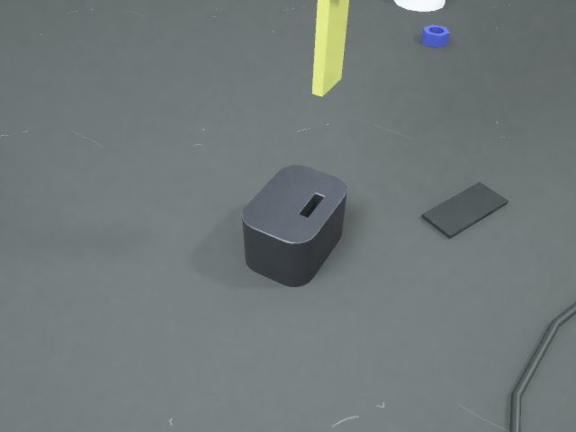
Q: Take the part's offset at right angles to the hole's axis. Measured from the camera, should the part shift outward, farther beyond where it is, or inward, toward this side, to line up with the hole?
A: Inward
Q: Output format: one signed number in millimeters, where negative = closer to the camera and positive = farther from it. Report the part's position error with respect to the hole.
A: 1.8
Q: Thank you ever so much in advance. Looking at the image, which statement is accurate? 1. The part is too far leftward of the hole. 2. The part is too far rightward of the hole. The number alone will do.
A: 2
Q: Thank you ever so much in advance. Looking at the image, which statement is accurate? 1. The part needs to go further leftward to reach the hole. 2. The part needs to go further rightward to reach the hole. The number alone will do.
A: 1
